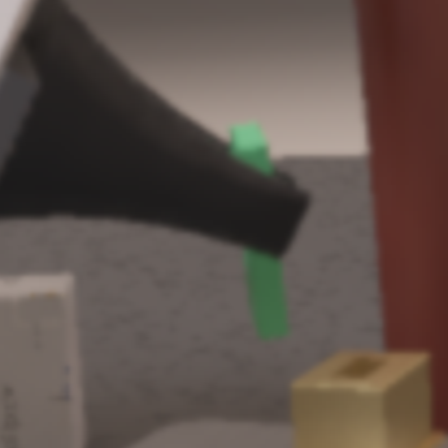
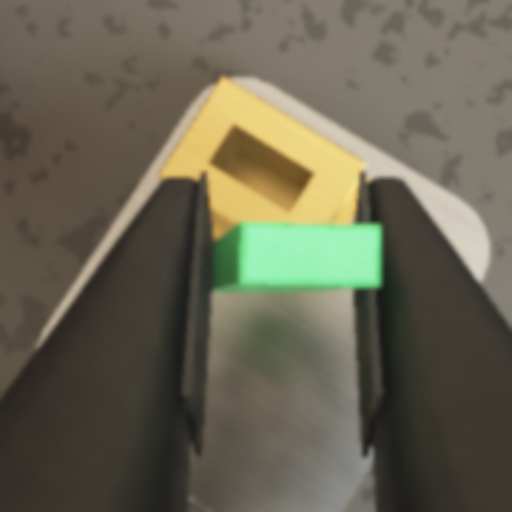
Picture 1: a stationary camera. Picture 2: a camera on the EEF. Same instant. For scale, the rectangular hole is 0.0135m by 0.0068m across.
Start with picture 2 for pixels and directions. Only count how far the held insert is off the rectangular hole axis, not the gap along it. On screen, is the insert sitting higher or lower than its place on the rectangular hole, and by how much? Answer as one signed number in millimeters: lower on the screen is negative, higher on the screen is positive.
-16 mm

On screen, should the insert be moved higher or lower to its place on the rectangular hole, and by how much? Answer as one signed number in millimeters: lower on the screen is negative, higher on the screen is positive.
+16 mm

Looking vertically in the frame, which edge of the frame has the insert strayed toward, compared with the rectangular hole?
The bottom edge

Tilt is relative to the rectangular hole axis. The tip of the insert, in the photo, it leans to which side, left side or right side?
left

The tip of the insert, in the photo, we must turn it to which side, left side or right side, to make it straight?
right

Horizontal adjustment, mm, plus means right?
2 mm

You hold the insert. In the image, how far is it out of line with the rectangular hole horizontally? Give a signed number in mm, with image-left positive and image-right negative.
+2 mm

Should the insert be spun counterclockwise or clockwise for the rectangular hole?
Clockwise

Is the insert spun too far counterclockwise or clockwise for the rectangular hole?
Counterclockwise

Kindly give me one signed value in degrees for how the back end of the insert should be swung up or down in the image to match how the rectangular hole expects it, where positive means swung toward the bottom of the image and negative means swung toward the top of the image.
-4°

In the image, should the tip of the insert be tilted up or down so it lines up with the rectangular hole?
down
